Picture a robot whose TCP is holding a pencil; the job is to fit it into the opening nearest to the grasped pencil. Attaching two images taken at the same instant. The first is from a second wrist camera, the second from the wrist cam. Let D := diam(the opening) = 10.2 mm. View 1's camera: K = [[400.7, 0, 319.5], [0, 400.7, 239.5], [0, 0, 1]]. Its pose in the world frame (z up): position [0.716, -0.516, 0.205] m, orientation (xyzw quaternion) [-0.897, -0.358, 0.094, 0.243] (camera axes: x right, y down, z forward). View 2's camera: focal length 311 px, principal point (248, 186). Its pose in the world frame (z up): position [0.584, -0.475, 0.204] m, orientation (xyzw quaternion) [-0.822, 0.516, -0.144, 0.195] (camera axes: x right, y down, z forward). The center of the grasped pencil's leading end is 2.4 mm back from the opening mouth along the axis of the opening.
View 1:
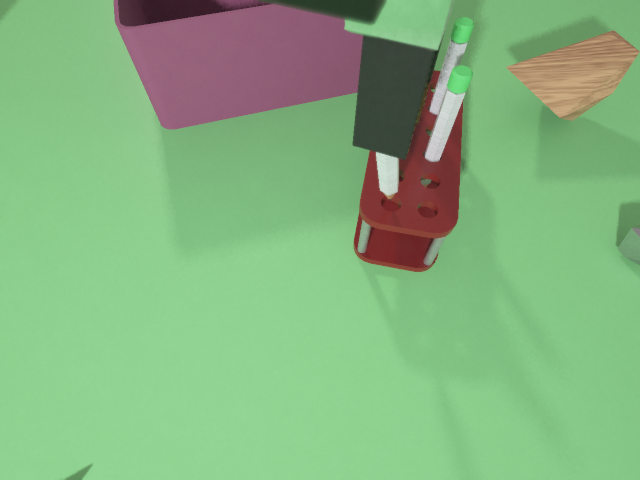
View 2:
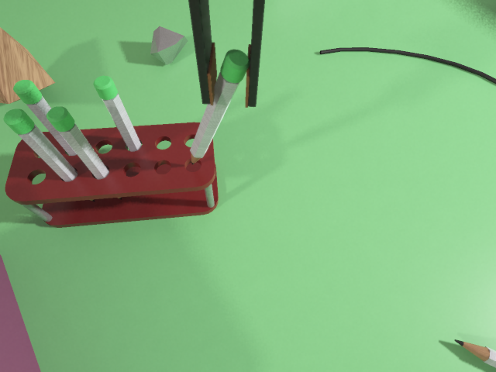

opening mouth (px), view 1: (391, 203)
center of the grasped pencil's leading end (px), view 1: (390, 199)
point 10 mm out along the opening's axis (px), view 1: (394, 190)
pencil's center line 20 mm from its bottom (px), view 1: (389, 183)
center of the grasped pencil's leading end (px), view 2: (192, 164)
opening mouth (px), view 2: (193, 164)
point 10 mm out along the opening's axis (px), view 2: (191, 155)
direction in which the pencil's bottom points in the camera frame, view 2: [-0.34, 0.35, 0.87]
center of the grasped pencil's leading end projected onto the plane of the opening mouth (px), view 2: (192, 166)
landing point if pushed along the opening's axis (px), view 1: (389, 202)
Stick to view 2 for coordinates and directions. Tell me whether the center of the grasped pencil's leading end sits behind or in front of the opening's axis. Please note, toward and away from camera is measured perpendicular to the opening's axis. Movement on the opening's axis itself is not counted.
in front
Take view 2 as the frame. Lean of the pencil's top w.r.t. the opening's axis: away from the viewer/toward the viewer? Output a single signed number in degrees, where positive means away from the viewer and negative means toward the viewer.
-11
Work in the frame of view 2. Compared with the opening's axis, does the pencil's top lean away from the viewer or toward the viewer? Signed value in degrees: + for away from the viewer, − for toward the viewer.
-11
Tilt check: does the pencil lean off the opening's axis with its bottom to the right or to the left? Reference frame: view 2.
left
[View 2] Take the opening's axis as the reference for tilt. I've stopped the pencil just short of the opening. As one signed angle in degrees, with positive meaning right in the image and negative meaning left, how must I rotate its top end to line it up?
-15°
